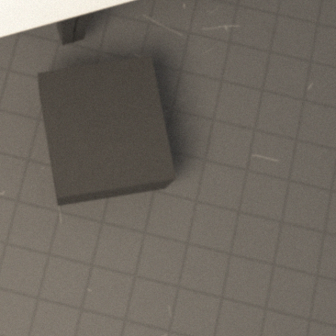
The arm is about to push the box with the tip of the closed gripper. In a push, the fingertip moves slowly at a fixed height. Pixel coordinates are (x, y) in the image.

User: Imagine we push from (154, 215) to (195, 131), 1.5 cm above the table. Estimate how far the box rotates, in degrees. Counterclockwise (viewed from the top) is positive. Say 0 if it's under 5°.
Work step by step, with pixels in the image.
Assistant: In the image, it goes mostly up.
The center of mass is at (103, 132).
The push's line passes right of the center of mass.
Pushing up, right of the center of mass, turns it counterclockwise.
Answer: 34
